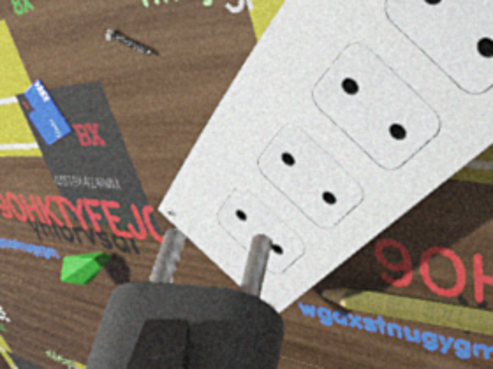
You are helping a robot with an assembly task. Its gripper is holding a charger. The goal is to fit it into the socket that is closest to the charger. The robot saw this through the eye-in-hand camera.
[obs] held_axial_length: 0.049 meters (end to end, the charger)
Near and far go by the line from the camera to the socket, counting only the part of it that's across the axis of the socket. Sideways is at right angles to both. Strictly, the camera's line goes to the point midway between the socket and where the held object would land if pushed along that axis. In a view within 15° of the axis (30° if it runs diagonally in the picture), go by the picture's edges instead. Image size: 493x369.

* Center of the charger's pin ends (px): (218, 235)
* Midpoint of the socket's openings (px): (374, 109)
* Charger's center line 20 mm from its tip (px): (195, 316)
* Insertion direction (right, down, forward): [0.52, -0.66, 0.55]
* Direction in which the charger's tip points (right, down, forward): [0.17, -0.86, 0.48]
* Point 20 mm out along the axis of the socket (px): (342, 138)
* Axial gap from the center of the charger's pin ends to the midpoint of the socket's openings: 70.2 mm
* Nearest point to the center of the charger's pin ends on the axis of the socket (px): (232, 246)
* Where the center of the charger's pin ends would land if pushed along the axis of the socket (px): (363, 101)
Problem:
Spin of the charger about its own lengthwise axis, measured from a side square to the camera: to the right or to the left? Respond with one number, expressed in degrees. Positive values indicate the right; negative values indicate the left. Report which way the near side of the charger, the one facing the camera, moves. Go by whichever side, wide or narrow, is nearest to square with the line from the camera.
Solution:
-21
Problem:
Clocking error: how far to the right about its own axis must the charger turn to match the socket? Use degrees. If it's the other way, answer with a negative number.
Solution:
34
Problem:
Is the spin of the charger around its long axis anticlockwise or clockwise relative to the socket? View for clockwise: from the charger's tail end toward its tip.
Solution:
Anticlockwise
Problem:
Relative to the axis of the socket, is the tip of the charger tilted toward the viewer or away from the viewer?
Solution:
Away
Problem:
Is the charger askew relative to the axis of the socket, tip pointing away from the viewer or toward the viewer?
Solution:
Away
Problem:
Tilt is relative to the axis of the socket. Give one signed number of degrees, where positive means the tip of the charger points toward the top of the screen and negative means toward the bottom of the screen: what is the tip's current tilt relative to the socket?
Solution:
24
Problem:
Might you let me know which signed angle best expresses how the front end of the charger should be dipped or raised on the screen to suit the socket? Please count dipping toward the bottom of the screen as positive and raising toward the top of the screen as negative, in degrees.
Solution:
+24°
